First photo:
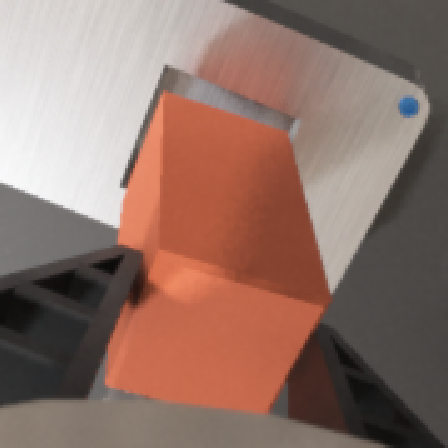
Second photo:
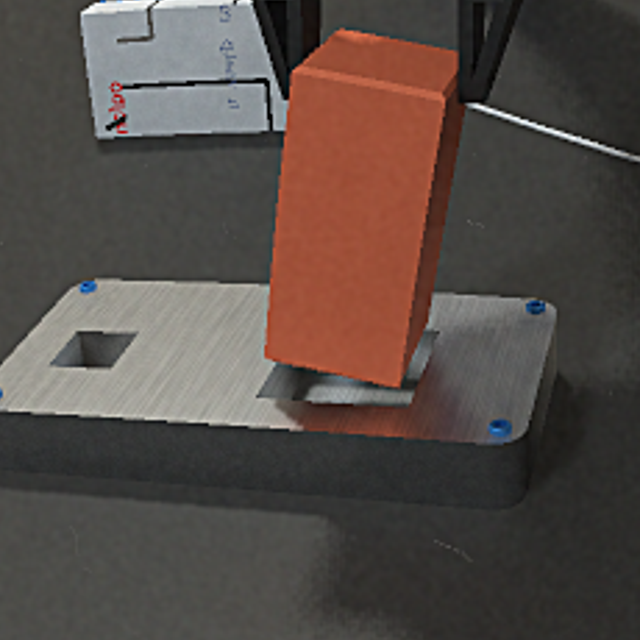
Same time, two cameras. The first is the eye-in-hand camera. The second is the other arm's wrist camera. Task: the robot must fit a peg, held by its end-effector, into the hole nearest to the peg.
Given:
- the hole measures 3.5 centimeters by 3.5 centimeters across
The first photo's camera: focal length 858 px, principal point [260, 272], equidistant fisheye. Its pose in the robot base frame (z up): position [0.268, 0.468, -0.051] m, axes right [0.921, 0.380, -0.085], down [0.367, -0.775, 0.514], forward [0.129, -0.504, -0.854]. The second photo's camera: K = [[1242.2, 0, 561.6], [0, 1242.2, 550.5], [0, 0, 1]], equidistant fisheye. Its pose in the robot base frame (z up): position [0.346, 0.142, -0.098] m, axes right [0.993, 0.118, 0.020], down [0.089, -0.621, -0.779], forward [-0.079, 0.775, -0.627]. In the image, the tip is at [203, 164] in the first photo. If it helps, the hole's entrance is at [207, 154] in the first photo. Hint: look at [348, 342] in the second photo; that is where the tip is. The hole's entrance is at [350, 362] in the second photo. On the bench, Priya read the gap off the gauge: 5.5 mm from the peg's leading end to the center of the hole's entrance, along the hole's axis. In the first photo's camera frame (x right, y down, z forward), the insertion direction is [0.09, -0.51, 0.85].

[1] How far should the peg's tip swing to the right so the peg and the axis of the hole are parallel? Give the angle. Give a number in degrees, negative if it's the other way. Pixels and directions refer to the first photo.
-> 10

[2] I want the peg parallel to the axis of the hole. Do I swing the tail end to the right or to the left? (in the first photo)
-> left

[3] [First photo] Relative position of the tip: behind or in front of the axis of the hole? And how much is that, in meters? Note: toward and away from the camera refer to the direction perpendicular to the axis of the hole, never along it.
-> 0.0005 m behind
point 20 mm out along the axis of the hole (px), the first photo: [194, 189]
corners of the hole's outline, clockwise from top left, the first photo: [164, 63], [302, 120], [246, 238], [118, 186]
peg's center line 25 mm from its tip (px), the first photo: [206, 219]
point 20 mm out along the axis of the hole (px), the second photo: [344, 285]
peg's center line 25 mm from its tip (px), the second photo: [361, 245]
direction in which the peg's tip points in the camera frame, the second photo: [-0.20, 0.75, 0.63]
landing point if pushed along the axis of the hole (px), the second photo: [350, 363]
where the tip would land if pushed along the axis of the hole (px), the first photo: [206, 155]
